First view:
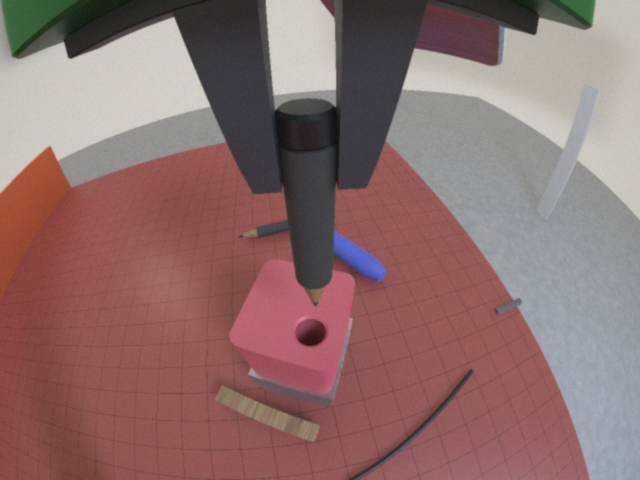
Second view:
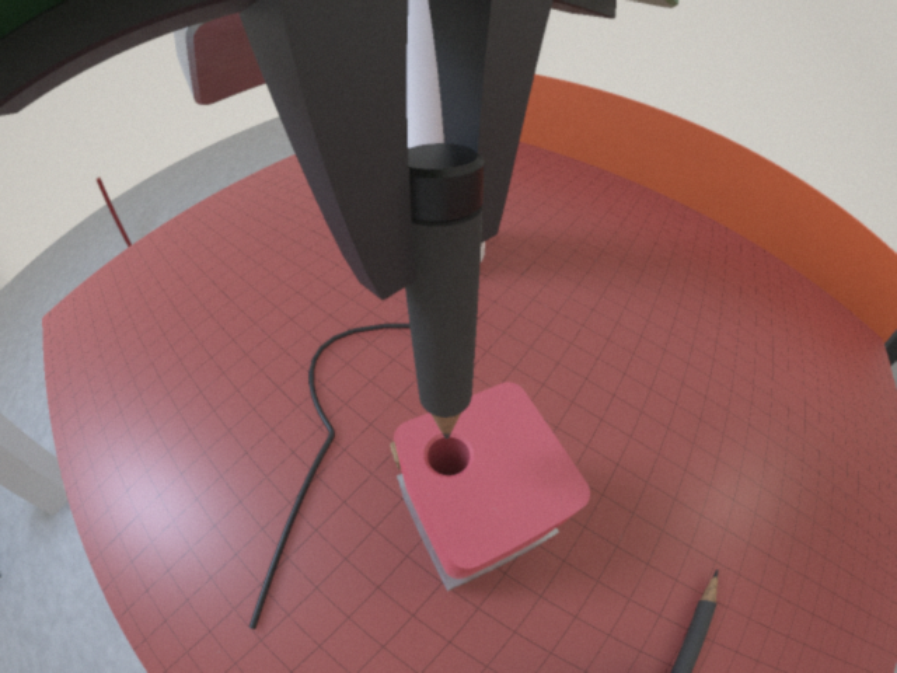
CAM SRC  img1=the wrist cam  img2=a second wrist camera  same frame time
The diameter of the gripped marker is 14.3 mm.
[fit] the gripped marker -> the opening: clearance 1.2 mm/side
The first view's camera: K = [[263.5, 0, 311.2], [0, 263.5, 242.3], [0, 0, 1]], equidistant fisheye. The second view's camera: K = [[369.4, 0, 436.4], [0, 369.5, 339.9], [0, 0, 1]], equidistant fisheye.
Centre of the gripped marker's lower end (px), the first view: [315, 305]
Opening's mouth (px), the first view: [310, 330]
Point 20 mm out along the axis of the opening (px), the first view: [308, 313]
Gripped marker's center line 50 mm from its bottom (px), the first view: [311, 227]
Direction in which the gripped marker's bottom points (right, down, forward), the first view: [0.04, 0.67, 0.74]
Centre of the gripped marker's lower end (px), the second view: [446, 437]
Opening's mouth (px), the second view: [448, 454]
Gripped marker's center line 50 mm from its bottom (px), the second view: [443, 330]
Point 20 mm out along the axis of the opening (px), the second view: [450, 431]
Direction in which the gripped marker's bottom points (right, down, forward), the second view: [0.04, 0.67, 0.74]
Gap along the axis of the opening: 23.9 mm
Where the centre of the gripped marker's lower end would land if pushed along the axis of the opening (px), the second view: [445, 463]
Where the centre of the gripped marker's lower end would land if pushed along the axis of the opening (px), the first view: [316, 327]
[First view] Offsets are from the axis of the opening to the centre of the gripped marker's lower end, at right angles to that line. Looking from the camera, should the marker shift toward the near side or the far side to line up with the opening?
Near side
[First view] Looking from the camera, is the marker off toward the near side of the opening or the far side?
Far side
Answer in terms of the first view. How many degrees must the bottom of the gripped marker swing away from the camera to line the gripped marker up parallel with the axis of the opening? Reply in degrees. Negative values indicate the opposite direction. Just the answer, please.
-2
